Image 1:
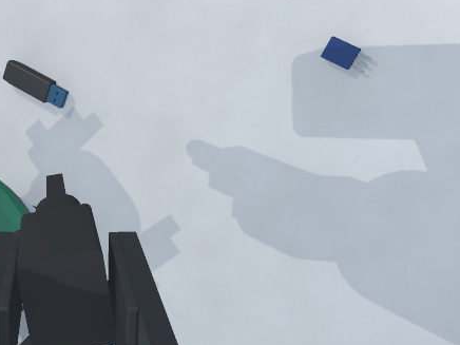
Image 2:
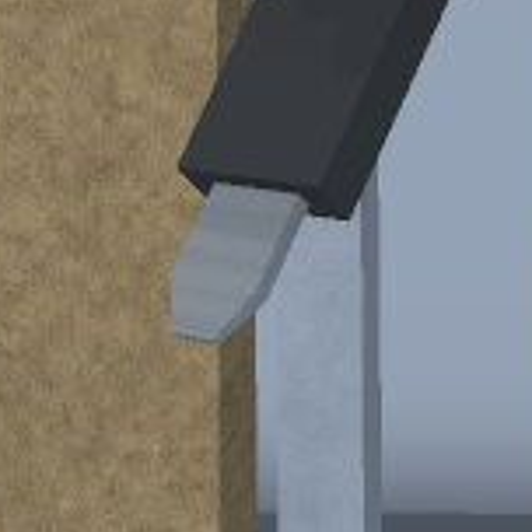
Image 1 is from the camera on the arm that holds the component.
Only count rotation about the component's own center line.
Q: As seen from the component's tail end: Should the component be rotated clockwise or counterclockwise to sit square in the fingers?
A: Clockwise
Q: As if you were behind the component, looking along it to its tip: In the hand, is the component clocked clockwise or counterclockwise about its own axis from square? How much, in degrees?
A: 10 degrees counterclockwise
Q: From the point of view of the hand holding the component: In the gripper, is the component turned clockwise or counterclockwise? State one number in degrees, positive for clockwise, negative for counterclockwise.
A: -10
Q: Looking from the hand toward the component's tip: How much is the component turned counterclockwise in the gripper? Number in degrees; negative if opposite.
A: 10
